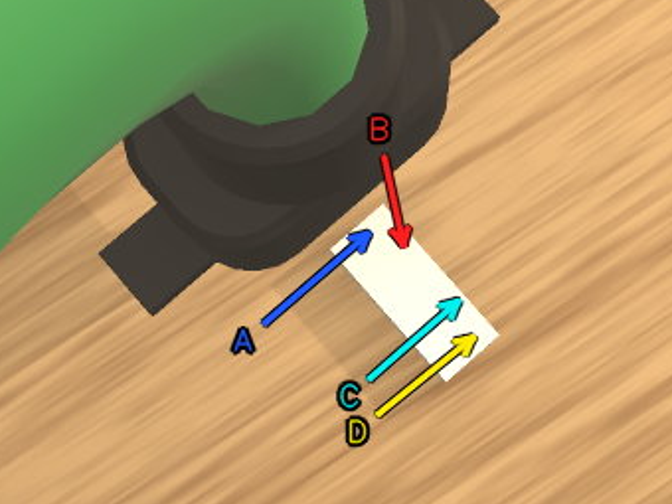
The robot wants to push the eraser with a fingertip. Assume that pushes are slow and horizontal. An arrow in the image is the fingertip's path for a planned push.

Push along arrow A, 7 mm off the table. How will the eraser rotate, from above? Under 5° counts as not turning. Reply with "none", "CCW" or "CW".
CW
